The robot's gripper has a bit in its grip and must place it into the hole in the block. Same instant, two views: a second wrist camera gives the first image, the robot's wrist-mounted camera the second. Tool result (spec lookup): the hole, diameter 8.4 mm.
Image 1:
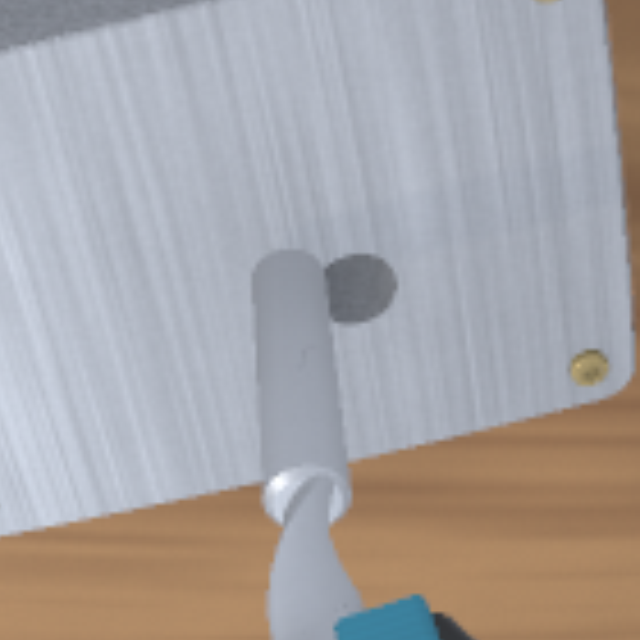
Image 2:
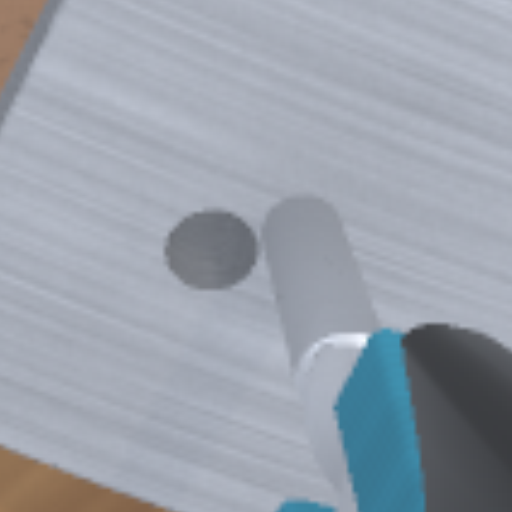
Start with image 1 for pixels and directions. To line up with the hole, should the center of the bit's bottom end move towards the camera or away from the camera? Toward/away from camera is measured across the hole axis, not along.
away
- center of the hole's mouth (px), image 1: (356, 289)
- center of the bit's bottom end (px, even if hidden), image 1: (287, 275)
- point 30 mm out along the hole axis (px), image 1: (416, 482)
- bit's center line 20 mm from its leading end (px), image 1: (299, 406)
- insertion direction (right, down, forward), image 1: [0.02, -0.46, 0.89]
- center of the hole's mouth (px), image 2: (211, 250)
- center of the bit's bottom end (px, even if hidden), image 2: (300, 229)
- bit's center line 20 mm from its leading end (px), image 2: (326, 314)
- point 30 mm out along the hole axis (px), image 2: (220, 417)
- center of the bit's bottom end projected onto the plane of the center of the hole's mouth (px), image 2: (298, 215)
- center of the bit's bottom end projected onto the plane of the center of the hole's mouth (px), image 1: (283, 259)
